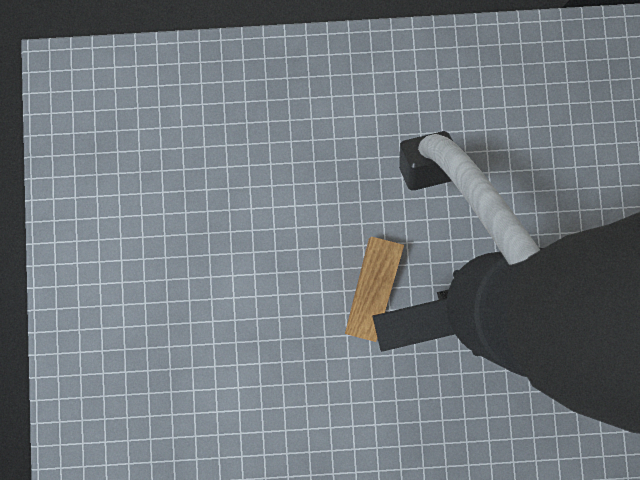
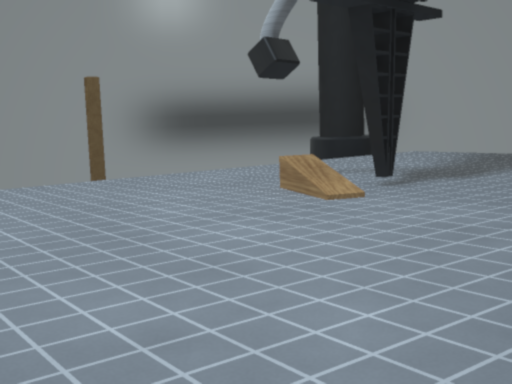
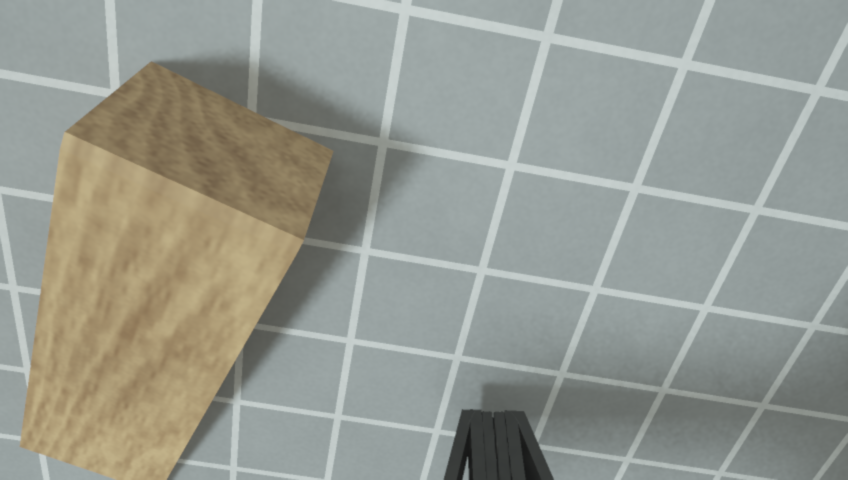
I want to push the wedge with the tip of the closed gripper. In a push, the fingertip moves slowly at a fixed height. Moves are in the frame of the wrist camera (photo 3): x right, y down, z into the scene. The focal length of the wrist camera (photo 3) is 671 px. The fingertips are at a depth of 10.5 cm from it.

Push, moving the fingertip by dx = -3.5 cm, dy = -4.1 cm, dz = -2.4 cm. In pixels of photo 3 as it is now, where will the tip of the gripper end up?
(218, 147)

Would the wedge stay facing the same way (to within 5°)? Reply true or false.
false
